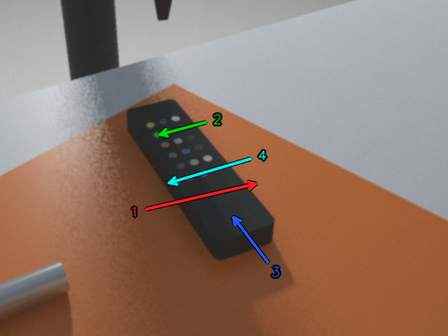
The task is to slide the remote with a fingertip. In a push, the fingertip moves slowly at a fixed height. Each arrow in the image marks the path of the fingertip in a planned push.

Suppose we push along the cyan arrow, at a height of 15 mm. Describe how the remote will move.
It slides, and turns clockwise by about 30° (seen from above).
